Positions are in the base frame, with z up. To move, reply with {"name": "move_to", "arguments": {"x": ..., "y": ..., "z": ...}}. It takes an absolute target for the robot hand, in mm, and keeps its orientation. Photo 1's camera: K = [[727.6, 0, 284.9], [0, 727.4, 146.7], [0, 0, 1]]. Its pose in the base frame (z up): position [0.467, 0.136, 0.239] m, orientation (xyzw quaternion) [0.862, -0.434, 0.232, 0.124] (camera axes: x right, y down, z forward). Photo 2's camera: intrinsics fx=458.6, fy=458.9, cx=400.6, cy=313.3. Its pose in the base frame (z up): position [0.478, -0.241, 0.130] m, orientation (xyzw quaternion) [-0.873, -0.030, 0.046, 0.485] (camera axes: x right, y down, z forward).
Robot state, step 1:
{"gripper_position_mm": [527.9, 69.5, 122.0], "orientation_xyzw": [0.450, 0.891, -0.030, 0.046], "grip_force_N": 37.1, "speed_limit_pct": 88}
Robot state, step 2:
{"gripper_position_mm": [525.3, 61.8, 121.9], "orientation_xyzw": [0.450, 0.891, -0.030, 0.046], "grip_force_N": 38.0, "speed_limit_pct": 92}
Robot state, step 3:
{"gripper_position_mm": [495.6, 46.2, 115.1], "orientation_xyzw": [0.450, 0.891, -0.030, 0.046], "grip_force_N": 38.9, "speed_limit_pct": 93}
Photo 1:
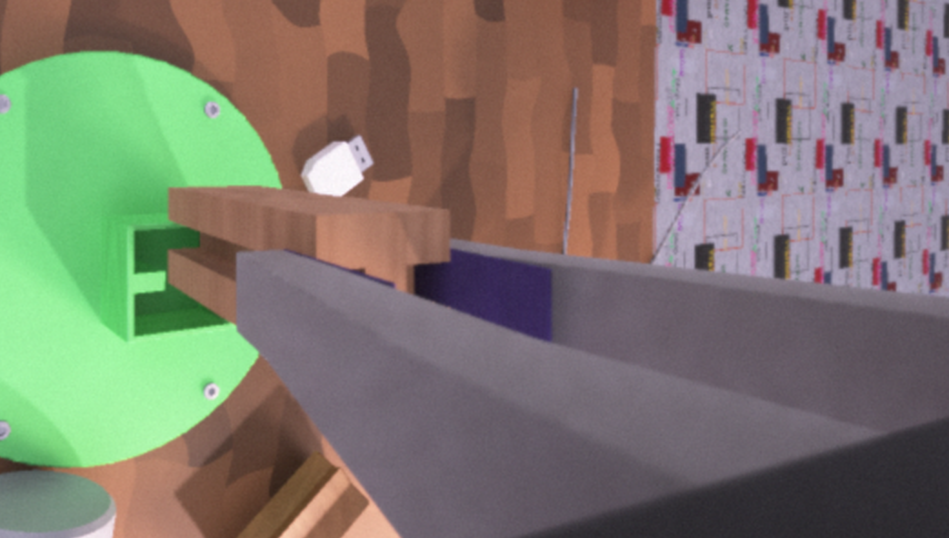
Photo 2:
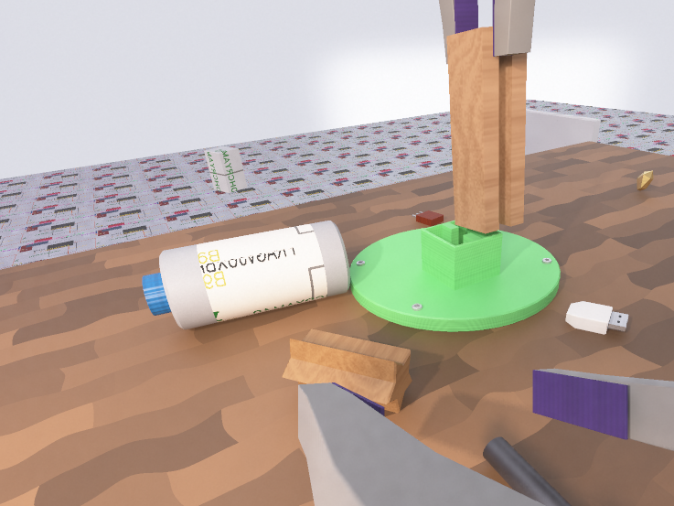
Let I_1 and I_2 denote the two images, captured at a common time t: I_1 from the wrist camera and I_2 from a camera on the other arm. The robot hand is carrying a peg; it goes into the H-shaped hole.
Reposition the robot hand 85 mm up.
{"name": "move_to", "arguments": {"x": 495.6, "y": 46.2, "z": 200.1}}

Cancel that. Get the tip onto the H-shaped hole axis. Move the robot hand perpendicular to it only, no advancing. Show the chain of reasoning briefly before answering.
Now at [495.6, 46.2, 115.1]
Move by [-17.2, -1.8, 0.0]
x: 495.6 - 17.2 = 478.4
y: 46.2 - 1.8 = 44.4
z: 115.1 + 0.0 = 115.1
=> {"name": "move_to", "arguments": {"x": 478.4, "y": 44.4, "z": 115.1}}

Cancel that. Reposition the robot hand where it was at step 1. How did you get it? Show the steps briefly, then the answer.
Now at [495.6, 46.2, 115.1]
Move by [32.3, 23.3, 6.9]
x: 495.6 + 32.3 = 527.9
y: 46.2 + 23.3 = 69.5
z: 115.1 + 6.9 = 122.0
=> {"name": "move_to", "arguments": {"x": 527.9, "y": 69.5, "z": 122.0}}
